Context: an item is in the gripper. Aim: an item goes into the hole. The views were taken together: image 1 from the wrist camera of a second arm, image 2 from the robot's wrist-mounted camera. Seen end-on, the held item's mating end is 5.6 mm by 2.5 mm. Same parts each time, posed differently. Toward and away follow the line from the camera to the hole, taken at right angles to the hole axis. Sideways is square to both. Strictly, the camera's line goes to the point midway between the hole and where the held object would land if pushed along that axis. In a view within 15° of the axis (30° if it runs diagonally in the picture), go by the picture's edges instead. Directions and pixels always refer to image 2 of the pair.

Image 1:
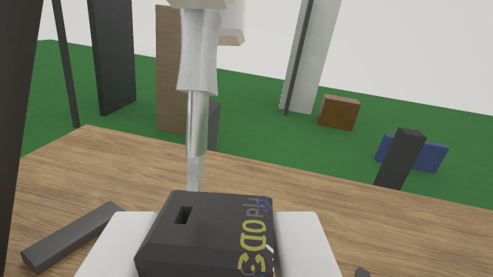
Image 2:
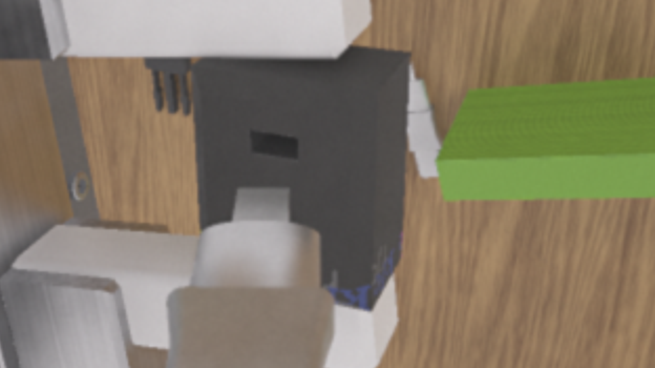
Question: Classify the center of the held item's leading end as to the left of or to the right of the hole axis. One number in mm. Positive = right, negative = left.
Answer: 3
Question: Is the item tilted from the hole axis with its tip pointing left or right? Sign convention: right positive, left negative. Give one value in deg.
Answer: -16
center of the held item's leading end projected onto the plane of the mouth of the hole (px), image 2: (287, 171)
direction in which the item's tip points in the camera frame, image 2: [0.02, -0.42, 0.91]

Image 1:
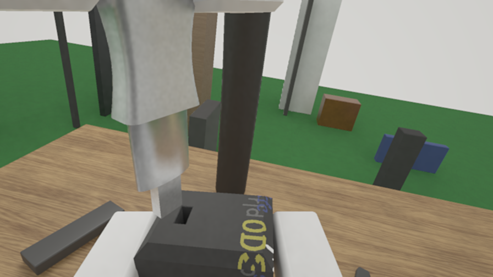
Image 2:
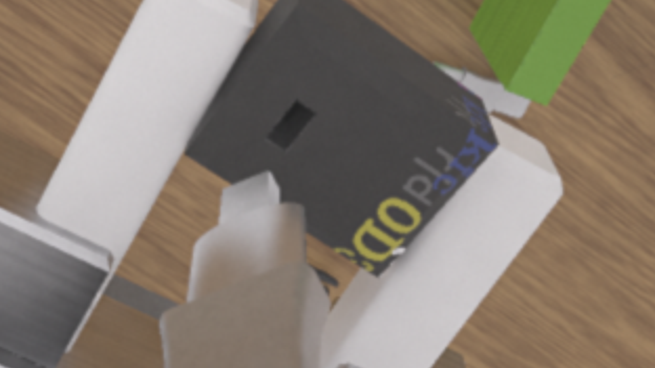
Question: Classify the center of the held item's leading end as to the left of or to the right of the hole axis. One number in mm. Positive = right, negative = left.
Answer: -4
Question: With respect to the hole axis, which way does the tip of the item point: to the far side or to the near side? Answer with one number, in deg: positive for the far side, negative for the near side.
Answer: -2
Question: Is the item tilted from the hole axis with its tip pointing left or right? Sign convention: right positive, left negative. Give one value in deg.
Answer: -2
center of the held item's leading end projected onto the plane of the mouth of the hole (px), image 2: (254, 160)
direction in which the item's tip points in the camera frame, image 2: [-0.02, -0.45, 0.89]

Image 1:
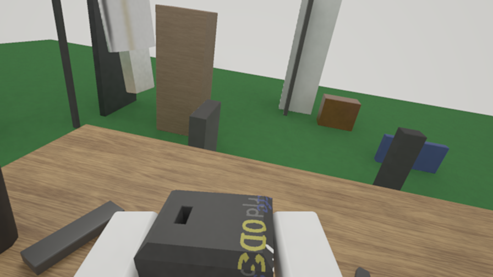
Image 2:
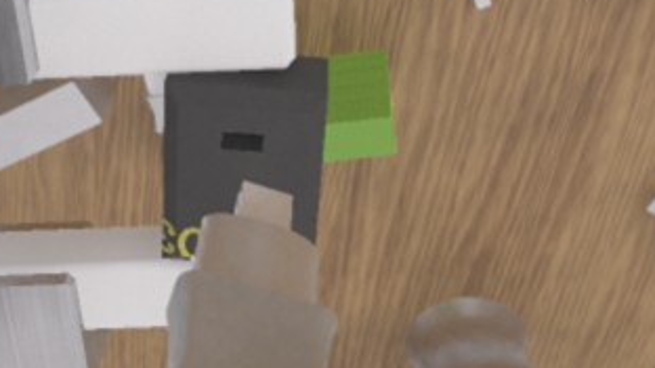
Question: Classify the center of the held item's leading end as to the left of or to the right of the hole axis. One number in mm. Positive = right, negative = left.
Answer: 4
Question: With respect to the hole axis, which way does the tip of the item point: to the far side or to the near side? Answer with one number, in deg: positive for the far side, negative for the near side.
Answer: 0
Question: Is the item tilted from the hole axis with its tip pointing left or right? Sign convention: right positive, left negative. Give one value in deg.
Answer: 0
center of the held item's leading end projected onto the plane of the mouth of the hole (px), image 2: (275, 93)
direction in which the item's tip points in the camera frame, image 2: [0.02, -0.42, 0.91]

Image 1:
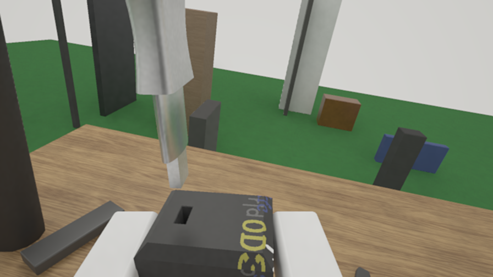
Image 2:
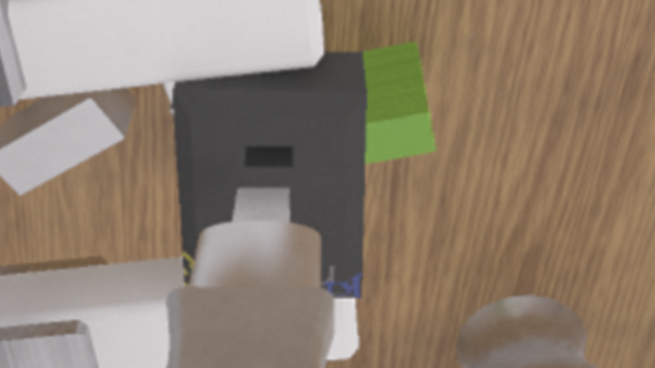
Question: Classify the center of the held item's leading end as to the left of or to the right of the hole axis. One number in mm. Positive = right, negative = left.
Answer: 0
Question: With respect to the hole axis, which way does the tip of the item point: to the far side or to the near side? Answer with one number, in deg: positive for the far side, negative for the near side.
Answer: 0
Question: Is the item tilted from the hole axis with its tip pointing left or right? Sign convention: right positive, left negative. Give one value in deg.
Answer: 0
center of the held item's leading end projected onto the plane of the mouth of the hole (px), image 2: (268, 157)
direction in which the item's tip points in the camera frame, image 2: [0.02, -0.42, 0.91]

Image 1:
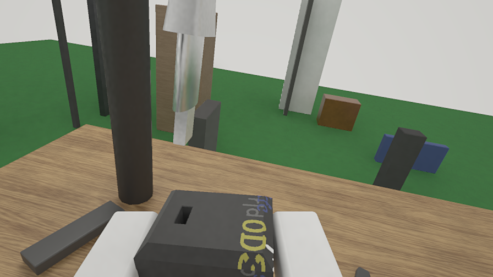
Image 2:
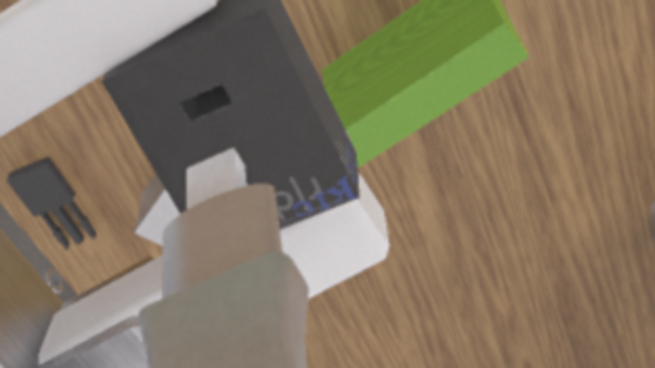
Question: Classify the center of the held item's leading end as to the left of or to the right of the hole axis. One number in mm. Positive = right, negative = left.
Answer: 3
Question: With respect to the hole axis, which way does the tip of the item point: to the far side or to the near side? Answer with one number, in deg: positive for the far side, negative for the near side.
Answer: -4
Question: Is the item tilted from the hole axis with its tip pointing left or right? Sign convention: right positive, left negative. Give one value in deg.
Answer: -9
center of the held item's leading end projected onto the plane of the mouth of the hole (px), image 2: (230, 98)
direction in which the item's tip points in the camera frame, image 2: [-0.11, -0.51, 0.85]

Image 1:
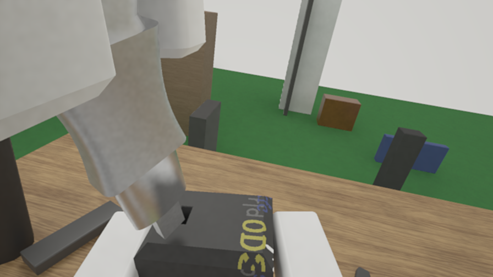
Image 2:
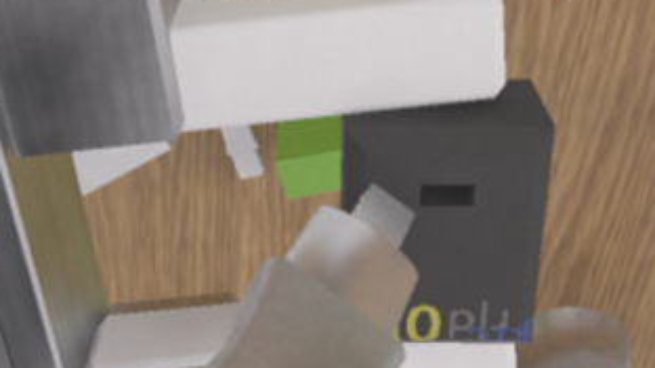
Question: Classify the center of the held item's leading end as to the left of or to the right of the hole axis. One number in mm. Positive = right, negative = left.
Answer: -6
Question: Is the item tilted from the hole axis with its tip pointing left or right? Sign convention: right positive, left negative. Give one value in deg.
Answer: 18
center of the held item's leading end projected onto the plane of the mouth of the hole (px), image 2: (386, 193)
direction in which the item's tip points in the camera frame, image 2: [0.33, -0.40, 0.86]
